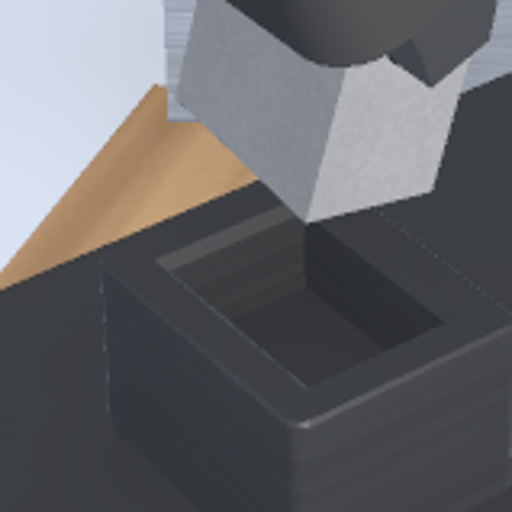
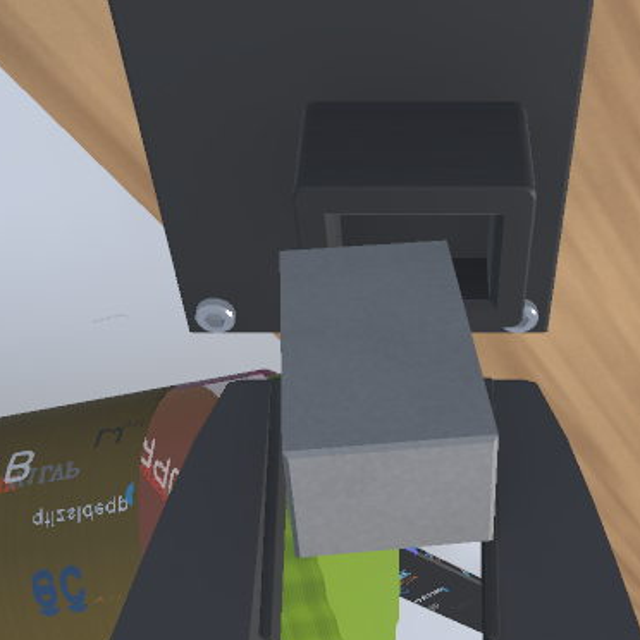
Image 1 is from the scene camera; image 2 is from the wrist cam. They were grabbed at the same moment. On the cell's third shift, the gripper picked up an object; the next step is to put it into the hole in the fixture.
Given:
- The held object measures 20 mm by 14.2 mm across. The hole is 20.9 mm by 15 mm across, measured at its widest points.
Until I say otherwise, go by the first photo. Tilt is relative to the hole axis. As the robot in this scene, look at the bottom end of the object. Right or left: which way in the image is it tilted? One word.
left
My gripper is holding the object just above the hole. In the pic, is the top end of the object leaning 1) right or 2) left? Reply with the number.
1
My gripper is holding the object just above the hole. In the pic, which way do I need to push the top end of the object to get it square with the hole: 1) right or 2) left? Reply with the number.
2
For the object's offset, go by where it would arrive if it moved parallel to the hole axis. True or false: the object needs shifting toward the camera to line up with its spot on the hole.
True
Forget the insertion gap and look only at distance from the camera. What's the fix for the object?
Move it toward the camera.
